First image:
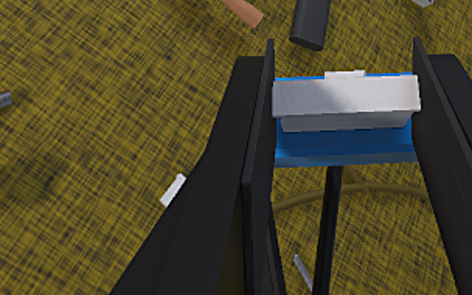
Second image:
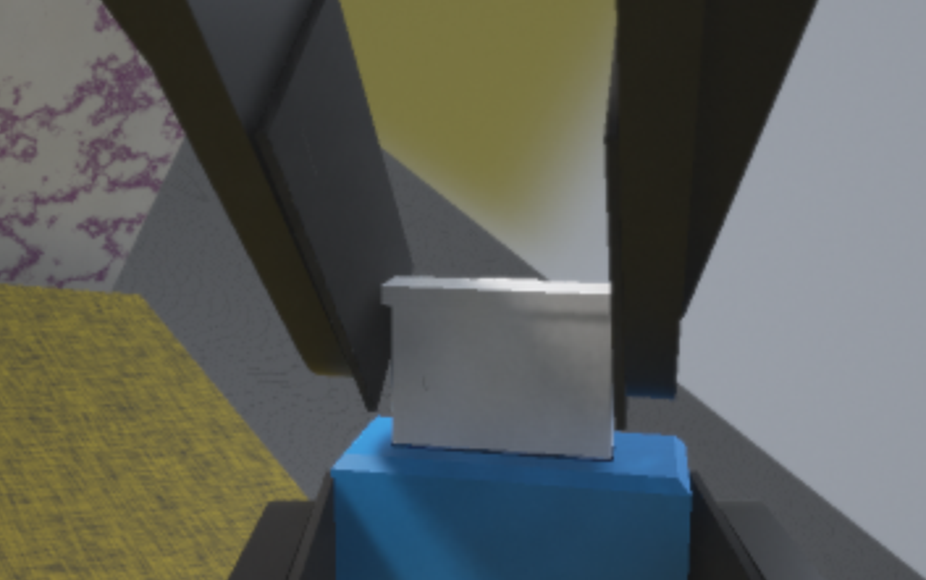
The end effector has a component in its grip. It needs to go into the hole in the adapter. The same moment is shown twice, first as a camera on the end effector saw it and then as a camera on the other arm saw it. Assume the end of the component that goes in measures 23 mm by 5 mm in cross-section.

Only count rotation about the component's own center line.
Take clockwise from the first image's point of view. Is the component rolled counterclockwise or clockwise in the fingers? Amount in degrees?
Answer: counterclockwise, 2°
